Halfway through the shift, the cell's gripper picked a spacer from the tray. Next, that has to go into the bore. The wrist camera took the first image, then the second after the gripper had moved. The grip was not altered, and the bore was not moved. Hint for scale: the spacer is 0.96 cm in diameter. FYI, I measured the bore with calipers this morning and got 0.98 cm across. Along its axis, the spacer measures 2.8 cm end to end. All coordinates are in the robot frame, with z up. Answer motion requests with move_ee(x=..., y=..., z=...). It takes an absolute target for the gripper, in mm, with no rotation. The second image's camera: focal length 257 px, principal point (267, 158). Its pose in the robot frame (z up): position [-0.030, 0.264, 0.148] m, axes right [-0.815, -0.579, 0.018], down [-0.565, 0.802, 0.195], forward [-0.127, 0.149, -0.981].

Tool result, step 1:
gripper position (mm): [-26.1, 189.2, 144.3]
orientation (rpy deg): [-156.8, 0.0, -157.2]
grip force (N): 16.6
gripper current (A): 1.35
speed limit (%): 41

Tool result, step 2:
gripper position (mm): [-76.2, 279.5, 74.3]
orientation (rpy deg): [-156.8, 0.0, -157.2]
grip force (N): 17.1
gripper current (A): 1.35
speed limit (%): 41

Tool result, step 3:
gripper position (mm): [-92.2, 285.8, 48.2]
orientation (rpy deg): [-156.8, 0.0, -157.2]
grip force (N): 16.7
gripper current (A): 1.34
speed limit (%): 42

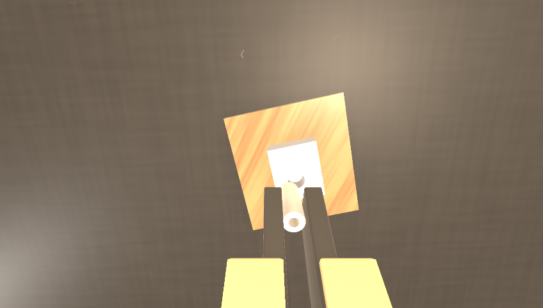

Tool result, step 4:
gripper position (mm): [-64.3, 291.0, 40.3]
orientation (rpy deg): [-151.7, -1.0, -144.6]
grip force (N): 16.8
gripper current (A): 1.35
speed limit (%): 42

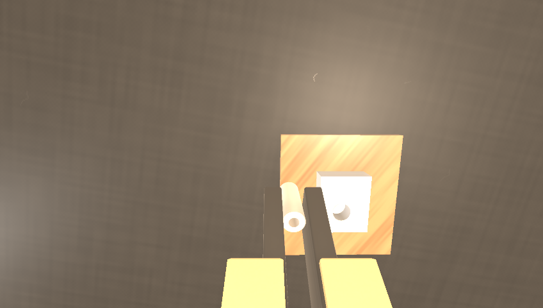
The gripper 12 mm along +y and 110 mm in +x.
move_ee(x=45.7, y=303.0, z=40.3)
